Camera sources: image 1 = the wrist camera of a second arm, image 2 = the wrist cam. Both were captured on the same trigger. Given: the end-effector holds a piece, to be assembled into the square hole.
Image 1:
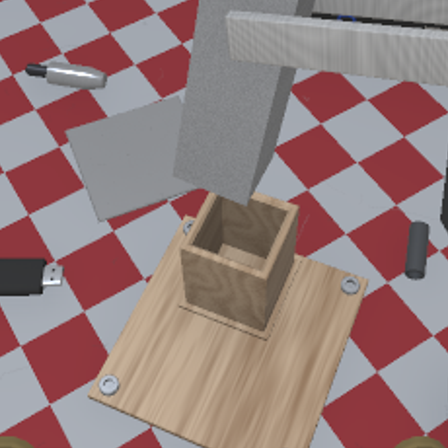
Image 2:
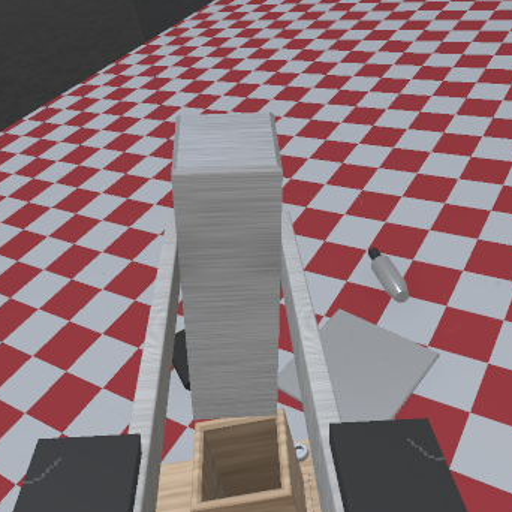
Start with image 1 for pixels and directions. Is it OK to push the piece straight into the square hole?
No. Tilt the piece's top 10° left and 8° to the near side, pivoting on its tip. Move the piece 5.1 mm right and 5.9 mm to the near side. Then slide it straight in.
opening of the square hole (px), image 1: (240, 226)
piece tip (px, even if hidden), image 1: (223, 169)
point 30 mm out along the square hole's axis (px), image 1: (240, 170)
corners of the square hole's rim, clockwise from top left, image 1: (221, 186), (288, 209), (261, 268), (191, 243)
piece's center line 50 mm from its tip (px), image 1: (252, 35)
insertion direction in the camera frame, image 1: [0.03, 0.61, 0.79]
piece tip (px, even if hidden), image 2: (234, 383)
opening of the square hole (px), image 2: (239, 455)
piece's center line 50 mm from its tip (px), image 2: (230, 261)
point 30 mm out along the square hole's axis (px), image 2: (216, 388)
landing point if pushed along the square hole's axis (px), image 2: (249, 433)
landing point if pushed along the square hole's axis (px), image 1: (224, 210)
